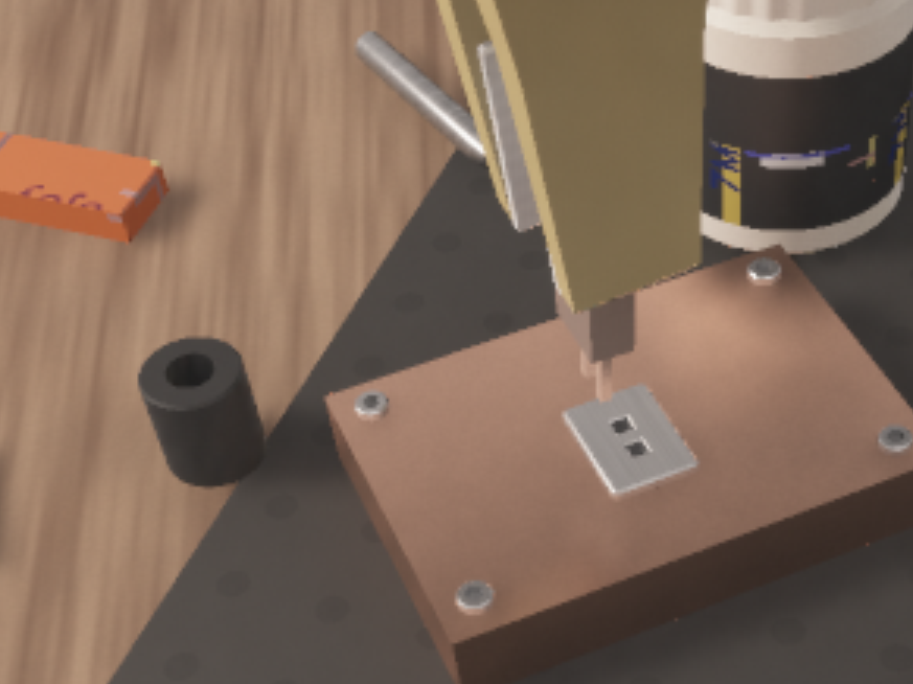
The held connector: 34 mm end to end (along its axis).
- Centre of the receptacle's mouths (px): [629, 435]
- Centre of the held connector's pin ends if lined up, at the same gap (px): [625, 373]
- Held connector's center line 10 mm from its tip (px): [595, 327]
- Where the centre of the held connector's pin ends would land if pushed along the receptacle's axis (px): [601, 447]

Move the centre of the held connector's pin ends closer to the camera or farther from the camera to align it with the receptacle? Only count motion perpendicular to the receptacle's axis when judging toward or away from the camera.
Farther

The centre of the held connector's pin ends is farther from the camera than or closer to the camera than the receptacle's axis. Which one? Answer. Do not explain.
Closer
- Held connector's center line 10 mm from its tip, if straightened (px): [591, 328]
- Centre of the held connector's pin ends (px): [596, 385]
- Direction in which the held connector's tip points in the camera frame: [-0.02, 0.59, 0.80]

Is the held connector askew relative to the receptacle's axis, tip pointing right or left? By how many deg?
3 degrees left
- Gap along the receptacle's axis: 12 mm
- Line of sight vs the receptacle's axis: 45 degrees

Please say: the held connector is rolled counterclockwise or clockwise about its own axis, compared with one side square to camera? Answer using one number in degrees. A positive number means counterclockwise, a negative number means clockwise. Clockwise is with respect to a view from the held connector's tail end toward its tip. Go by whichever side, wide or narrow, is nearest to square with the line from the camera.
23
